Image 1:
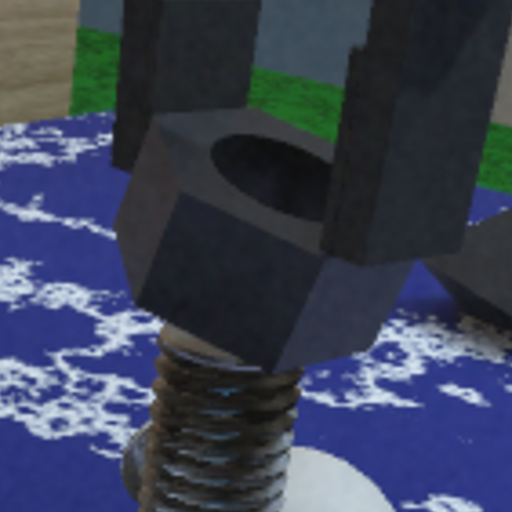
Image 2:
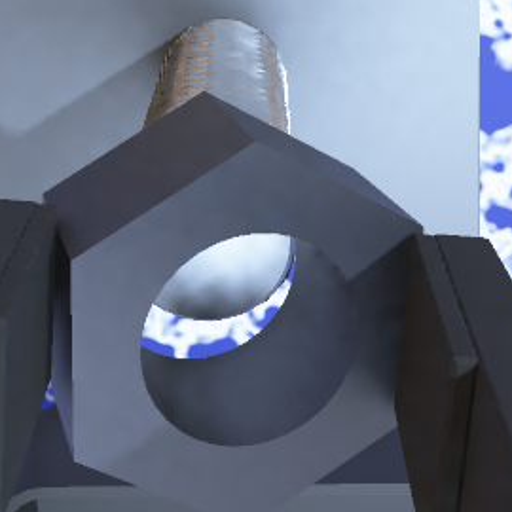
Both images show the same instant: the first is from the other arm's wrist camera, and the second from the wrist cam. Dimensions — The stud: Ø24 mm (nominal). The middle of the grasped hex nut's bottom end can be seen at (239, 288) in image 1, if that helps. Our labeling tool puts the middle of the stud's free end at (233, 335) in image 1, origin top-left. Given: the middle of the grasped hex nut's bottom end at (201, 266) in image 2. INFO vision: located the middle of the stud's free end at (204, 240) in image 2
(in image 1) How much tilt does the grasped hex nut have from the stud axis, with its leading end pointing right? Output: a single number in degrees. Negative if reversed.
-13.7
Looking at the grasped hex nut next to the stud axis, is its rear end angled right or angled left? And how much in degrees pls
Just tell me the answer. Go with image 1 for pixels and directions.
right, 13.7°
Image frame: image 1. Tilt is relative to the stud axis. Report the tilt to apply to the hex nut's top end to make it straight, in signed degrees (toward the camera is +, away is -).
-11.8°
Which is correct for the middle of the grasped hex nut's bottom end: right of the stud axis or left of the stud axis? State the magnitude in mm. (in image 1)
0 mm
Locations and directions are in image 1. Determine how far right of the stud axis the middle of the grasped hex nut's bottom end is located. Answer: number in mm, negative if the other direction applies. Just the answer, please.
0
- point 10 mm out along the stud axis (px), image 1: (241, 275)
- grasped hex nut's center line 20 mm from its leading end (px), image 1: (286, 179)
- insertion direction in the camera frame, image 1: [-0.10, 0.94, 0.33]
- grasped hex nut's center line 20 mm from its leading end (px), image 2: (251, 340)
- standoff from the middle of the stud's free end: 8 mm
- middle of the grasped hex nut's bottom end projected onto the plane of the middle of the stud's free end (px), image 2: (204, 241)
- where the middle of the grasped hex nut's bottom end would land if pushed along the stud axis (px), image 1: (232, 335)
